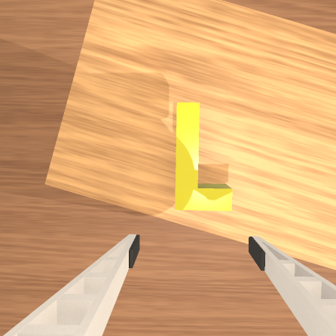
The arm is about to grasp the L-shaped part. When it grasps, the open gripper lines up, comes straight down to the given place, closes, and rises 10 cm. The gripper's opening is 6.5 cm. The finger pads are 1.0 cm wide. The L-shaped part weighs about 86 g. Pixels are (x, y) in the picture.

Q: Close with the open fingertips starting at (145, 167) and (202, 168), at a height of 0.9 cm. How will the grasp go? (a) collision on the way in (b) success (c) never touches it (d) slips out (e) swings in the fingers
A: b
